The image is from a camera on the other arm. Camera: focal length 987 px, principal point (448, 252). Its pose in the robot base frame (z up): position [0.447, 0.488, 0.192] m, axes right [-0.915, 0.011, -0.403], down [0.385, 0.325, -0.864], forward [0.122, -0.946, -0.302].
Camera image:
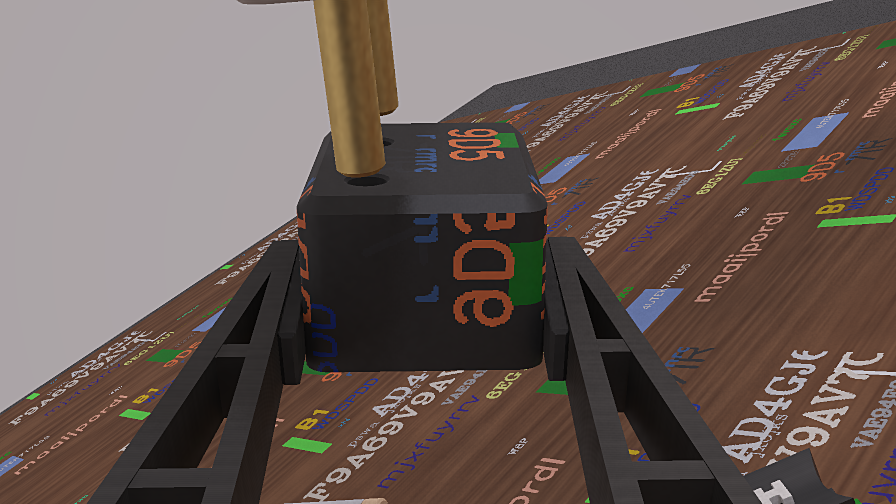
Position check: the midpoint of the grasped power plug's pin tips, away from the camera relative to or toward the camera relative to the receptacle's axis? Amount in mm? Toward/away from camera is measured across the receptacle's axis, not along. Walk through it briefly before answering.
Tip at (370, 138), receptacle at (371, 159)
Gap along the axis ≈ 12.3 mm
Pushed straight in, it lands at (374, 256)
Its miss has a component of 94.7 px toward the camera
Scale that way ≈ 2.57 px/mm
Offset = 94.7 / 2.57 = 36.8 mm
Answer: Toward, 36.8 mm
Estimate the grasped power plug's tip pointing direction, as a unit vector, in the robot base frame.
[0.32, -0.08, -0.94]
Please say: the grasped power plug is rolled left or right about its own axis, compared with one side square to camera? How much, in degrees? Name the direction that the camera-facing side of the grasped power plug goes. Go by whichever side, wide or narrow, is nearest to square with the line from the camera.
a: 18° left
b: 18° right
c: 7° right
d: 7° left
d
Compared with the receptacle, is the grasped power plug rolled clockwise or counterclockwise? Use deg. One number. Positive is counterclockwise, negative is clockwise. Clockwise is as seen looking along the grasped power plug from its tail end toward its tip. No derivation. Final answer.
-2
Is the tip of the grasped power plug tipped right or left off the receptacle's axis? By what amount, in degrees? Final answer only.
Right, 5°
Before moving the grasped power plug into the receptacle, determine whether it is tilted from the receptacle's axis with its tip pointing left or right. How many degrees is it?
Right, 5°
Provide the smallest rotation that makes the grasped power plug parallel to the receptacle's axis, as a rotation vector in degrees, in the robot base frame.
[3, -5, 1]
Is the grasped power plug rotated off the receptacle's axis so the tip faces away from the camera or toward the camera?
Away
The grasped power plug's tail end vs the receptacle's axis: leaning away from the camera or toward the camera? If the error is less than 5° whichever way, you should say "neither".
neither
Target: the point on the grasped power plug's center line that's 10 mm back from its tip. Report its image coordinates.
(358, 36)
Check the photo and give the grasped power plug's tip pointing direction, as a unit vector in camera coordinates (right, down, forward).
[0.09, 0.91, 0.40]
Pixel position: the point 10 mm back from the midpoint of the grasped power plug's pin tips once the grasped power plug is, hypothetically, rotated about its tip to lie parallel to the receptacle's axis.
(367, 34)
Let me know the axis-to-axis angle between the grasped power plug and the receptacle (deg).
5°
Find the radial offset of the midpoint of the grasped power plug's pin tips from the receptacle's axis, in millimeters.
36.9 mm
